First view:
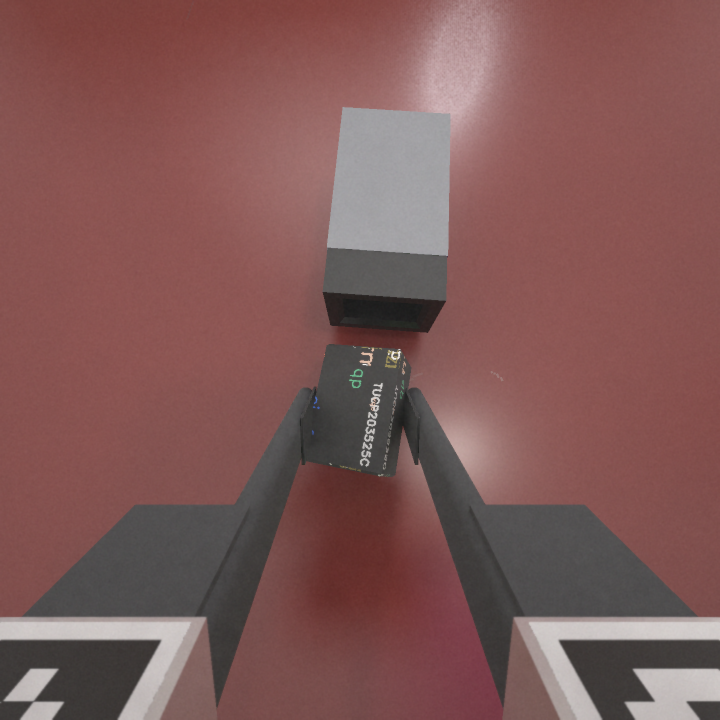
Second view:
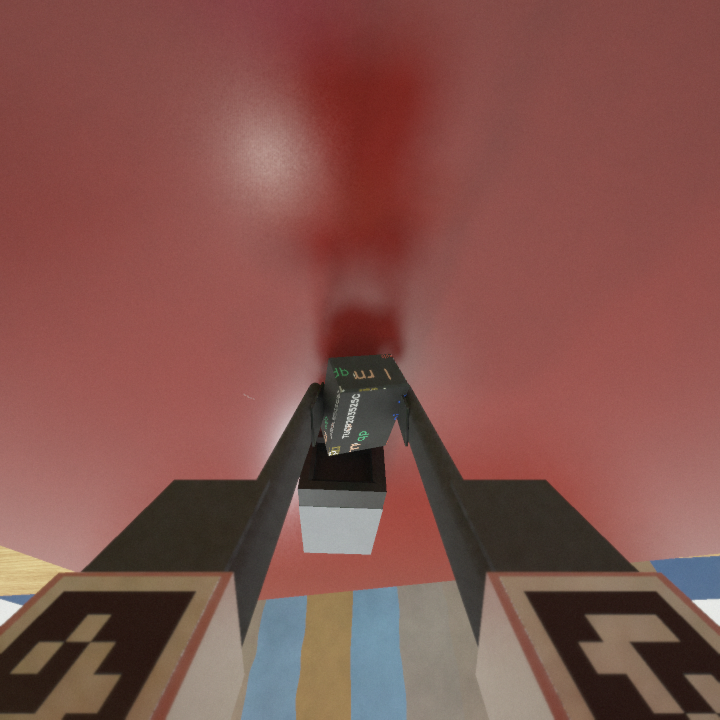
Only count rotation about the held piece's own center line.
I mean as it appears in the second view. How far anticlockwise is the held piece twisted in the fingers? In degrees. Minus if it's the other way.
18
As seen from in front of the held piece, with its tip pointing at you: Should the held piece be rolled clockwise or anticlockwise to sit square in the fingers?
anticlockwise
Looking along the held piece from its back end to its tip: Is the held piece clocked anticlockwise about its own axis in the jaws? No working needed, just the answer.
yes
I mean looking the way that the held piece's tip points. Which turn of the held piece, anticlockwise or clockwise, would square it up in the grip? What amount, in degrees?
18° clockwise
